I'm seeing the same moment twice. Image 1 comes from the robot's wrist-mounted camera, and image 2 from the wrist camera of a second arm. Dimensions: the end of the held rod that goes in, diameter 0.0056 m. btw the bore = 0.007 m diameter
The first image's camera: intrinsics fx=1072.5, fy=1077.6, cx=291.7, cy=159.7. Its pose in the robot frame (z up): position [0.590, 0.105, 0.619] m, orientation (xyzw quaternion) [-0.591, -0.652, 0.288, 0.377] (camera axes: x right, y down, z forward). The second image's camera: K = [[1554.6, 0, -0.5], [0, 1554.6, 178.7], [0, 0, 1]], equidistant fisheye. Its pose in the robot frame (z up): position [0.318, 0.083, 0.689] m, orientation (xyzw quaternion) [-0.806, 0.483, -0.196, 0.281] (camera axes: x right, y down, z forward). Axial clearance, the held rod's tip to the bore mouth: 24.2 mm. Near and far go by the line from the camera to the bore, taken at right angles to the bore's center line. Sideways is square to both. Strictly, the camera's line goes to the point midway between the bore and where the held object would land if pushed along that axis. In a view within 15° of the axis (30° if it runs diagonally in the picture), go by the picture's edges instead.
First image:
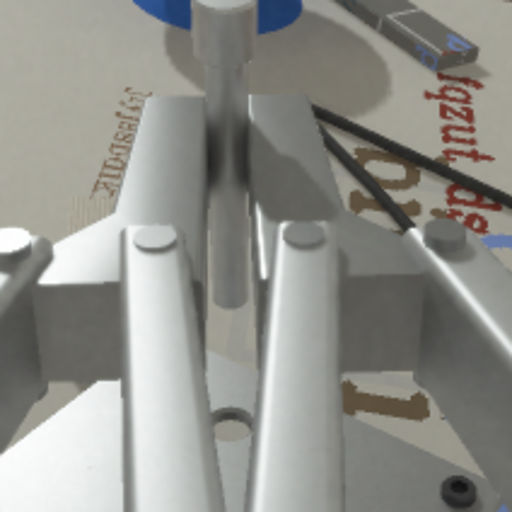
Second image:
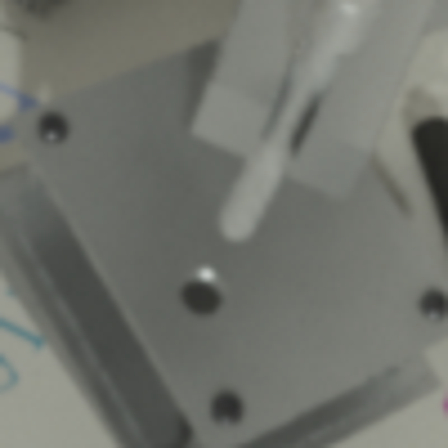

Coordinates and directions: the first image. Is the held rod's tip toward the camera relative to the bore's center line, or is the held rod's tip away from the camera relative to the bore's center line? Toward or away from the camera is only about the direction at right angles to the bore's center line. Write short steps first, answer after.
The first image: tip at [230, 297], bore at [229, 424]
The second image: tip at [235, 224], bore at [203, 293]
Let g be the gap along the axis, d the offset away from the first image's camera, and s the offset to the right in the first image
s ≈ 0.6 mm
In the first image it looks 18.9 mm out along the axis: 0.75 g + 0.67 d = 18.9
In the second image it looks 11.3 mm out along the axis: 0.51 g - 0.86 d - 0.07 s = 11.3
Solving: g = 24.2 mm, d = 1.1 mm
=> Away
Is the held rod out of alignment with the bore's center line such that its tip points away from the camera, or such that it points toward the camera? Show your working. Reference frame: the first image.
Tip at [230, 297]
30 mm back along its center line: [227, 134]
If it were straight, that would be at [227, 120]
The difference has a component of 12.1 px toward the camera
At about 3.21 px/mm, that's 12.1 / 3.21 = 3.8 mm
Its tail end leans asin(3.8 / 30) = 7° that way, so its tip points away from the camera
=> Away
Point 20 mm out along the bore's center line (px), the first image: [227, 324]
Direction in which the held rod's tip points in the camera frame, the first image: [-0.02, 0.82, 0.58]
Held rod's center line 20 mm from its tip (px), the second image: [277, 141]
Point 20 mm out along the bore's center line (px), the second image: [234, 234]
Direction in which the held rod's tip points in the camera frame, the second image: [-0.18, 0.61, 0.78]
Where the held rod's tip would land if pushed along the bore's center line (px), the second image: [197, 297]
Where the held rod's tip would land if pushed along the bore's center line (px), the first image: [233, 418]
